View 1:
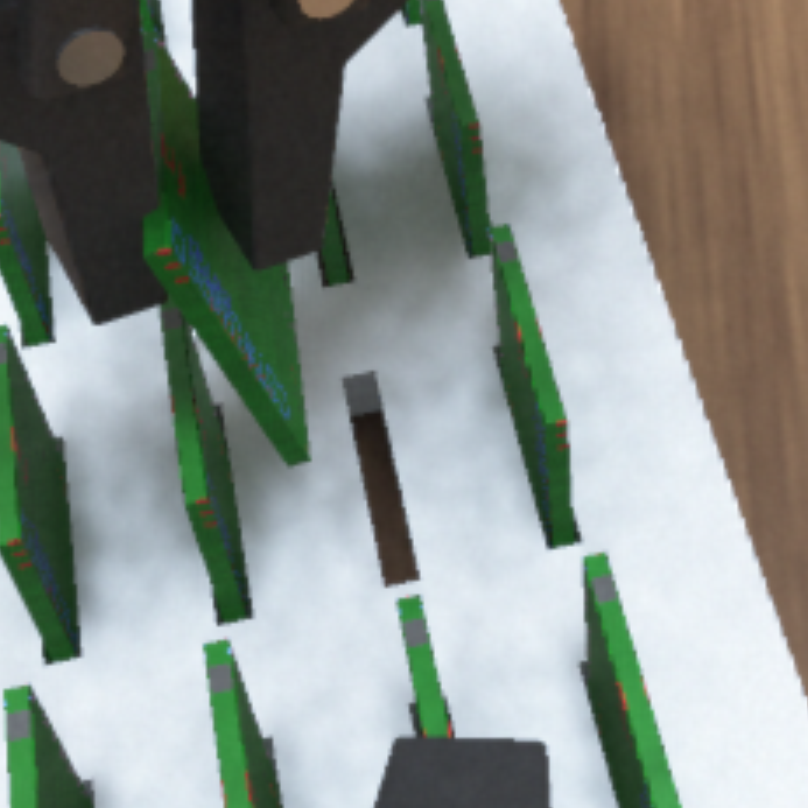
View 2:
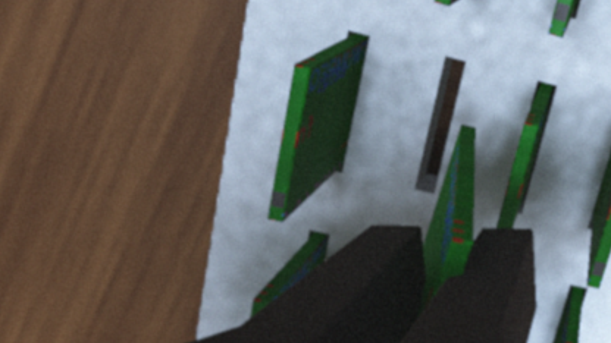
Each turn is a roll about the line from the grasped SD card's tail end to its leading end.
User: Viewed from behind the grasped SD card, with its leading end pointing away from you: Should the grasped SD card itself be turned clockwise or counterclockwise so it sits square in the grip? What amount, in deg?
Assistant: Counterclockwise, 20.8°

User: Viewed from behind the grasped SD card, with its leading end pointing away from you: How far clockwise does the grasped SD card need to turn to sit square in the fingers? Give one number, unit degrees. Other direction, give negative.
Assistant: -20.8

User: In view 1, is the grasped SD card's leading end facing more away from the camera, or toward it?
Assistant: Away

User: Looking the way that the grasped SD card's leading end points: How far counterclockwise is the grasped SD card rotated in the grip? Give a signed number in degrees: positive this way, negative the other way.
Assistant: -20.8

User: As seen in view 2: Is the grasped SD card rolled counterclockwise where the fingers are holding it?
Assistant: No
